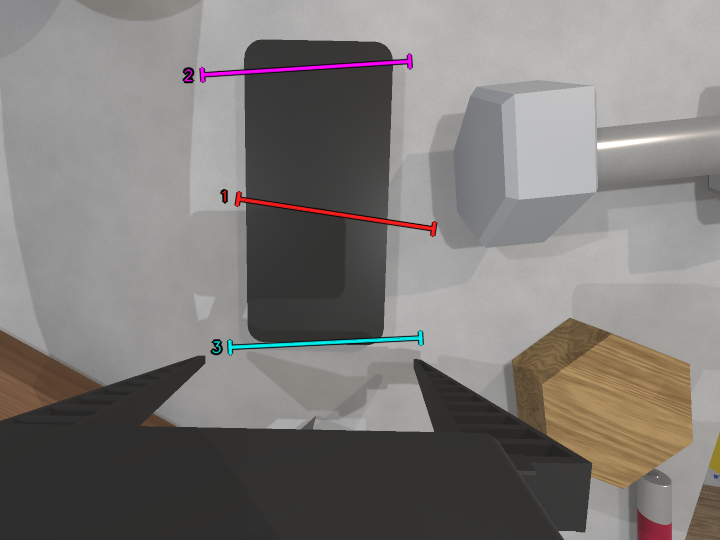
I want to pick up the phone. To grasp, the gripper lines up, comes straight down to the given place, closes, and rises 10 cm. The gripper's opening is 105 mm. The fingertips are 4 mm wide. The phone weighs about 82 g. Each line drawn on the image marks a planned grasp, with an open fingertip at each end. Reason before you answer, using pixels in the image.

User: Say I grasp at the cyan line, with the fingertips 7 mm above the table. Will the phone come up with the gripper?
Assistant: Open fingertips: (230, 347) and (420, 338)
Way in: clear.
The fingers overlap it by 2 mm from their tips.
They only catch its edge, so the first finger pushes it aside.
Answer: No
